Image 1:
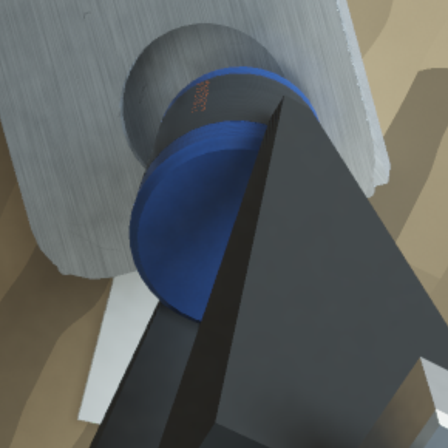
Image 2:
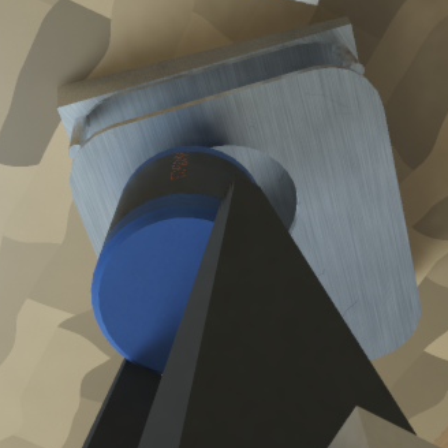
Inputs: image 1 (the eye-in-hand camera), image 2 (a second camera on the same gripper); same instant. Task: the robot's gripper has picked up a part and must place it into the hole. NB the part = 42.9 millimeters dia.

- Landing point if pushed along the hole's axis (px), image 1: x=245, y=134
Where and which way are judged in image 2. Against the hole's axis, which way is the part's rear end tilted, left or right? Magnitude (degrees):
4° left
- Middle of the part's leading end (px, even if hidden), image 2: x=192, y=213
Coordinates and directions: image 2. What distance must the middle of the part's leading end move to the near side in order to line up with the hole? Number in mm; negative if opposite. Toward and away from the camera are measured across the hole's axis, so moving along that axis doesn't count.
-8
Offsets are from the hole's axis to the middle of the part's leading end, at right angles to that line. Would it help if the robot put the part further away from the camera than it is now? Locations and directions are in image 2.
Yes
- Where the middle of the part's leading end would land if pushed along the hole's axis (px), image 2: x=189, y=195
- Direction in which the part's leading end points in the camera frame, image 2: [-0.06, -0.21, 0.98]
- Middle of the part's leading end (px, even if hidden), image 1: x=240, y=142
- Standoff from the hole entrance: 10 mm
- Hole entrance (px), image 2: x=225, y=212
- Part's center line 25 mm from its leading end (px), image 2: x=189, y=249
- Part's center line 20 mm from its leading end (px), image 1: x=239, y=175
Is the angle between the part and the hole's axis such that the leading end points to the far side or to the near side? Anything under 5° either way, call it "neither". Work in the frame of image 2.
Far side
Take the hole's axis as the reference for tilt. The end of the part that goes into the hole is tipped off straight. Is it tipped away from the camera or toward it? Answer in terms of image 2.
away
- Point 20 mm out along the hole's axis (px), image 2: x=232, y=249
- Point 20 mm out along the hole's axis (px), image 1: x=192, y=123
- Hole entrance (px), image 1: x=205, y=109
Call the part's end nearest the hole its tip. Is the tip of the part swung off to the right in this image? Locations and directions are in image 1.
No.
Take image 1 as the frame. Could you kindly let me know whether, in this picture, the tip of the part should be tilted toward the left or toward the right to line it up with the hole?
The tip should be tilted toward the right.
